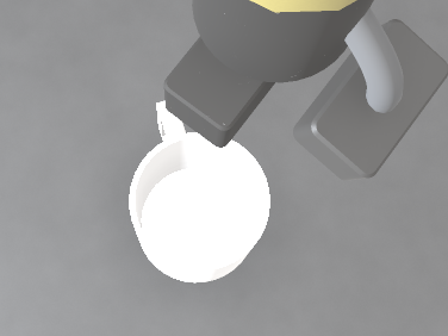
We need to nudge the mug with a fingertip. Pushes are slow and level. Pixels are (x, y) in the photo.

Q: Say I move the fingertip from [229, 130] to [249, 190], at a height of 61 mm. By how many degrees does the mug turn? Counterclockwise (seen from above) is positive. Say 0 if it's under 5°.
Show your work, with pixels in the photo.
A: In the photo, it goes mostly down.
The center of mass is at [194, 205]. Projected to the push's height, it's at [195, 199].
The push's line passes right of the center of mass.
Pushing down, right of the center of mass, turns it clockwise.
Answer: -33
